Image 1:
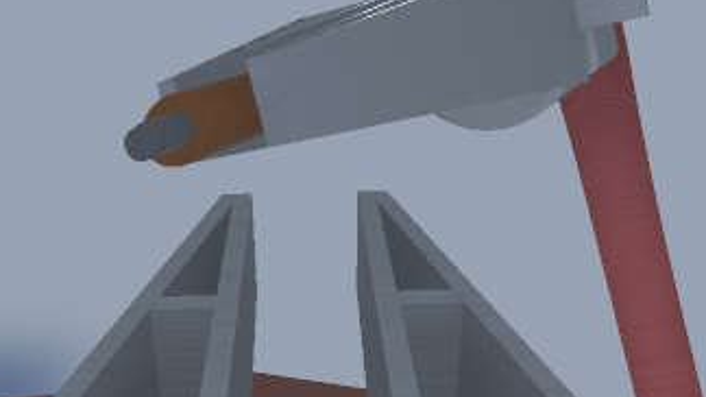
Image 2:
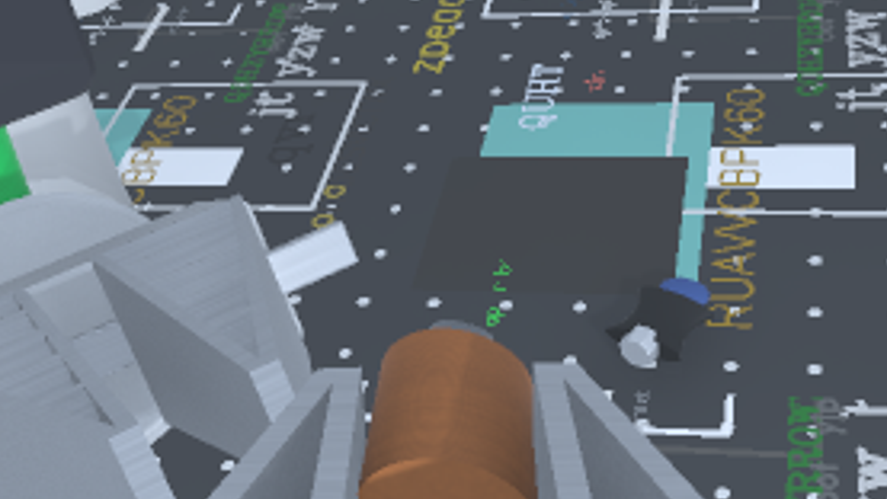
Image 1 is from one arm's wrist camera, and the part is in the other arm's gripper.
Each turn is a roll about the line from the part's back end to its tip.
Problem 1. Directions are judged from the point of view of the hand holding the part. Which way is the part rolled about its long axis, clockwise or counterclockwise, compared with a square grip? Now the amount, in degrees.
clockwise, 18 deg
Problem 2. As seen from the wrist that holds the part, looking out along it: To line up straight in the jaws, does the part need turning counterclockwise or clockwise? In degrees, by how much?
counterclockwise, 18 deg
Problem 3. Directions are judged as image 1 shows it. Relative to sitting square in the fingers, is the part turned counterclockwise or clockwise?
counterclockwise
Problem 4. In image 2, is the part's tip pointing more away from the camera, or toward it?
away
